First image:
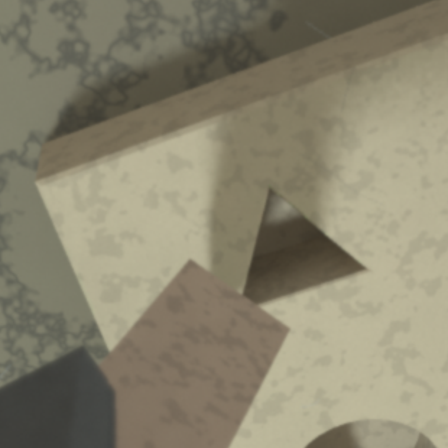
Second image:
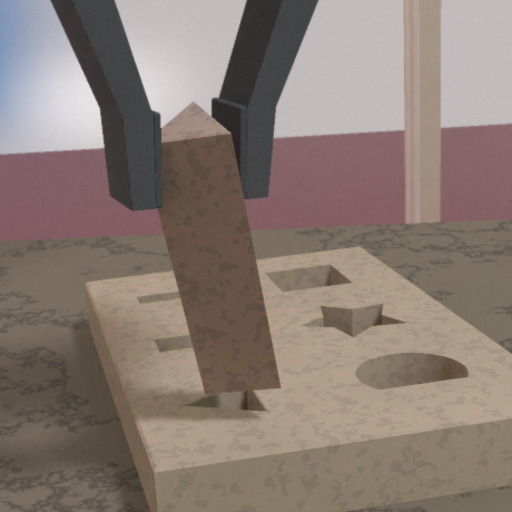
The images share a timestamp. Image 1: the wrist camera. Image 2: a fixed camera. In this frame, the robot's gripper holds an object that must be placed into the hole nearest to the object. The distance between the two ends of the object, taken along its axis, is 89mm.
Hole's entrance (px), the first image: [291, 258]
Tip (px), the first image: [222, 318]
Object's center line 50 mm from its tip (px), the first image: [139, 440]
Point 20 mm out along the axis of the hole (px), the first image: [307, 303]
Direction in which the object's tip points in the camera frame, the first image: [0.34, -0.41, 0.85]
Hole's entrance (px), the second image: [232, 398]
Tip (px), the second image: [244, 377]
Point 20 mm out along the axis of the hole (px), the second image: [228, 341]
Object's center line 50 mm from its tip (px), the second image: [215, 246]
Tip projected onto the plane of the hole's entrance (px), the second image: [246, 417]
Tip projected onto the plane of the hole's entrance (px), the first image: [216, 287]
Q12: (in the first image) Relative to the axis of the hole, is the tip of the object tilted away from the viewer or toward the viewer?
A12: Away
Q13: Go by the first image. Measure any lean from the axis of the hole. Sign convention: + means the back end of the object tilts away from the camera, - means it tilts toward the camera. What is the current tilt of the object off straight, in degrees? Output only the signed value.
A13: -9.9
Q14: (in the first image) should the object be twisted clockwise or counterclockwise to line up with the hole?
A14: clockwise
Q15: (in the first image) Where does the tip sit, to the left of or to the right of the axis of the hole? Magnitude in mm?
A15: Left, 16.3 mm
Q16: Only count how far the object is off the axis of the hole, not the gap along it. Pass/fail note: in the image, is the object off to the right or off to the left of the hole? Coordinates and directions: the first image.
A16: Off to the left
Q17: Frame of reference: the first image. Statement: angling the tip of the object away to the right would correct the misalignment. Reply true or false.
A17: false
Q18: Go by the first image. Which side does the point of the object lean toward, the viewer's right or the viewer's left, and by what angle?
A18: The viewer's right, 17.9°
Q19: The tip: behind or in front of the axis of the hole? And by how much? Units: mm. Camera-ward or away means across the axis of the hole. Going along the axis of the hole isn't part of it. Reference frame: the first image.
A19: Behind, 2.0 mm
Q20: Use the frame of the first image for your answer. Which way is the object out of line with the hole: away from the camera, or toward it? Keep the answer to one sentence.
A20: It is out of line away from the camera.
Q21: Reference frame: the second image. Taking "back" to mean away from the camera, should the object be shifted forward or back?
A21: back
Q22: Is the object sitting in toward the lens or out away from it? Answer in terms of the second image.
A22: in
